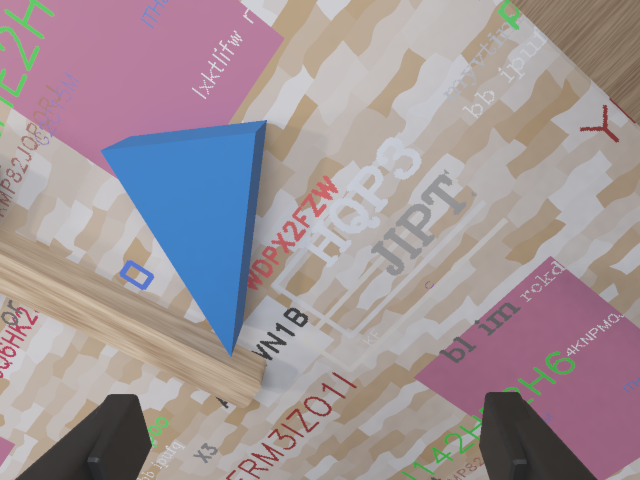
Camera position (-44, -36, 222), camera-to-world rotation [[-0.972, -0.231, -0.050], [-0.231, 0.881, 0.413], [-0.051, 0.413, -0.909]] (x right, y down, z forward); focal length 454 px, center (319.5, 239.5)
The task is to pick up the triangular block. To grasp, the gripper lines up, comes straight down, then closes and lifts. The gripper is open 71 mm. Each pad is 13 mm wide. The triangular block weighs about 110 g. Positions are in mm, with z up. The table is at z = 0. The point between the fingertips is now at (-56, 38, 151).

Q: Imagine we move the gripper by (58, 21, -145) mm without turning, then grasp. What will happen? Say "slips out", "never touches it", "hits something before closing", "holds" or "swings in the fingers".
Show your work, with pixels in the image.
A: Open fingertips: (144, 209) and (280, 204)
Their height above the table: 6 mm
Way in: clear.
The fingers overlap it by 24 mm from their tips.
Width at the pads: 49 mm
Once gripped, the pads press on it about 15° from head-on.
Weight: about 110 g
Center of mass: (206, 212), 1 mm horizontally from the middle of where it's gripped
The pads can hold that.
Answer: holds

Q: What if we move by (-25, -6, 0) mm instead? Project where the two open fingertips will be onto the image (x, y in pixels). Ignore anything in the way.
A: (262, 425) and (608, 424)
